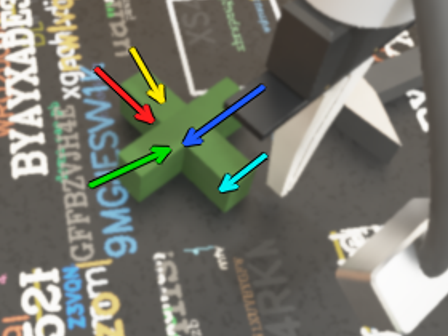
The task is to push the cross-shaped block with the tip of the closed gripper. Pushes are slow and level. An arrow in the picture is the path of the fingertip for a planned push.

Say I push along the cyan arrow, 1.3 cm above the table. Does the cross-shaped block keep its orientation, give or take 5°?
No
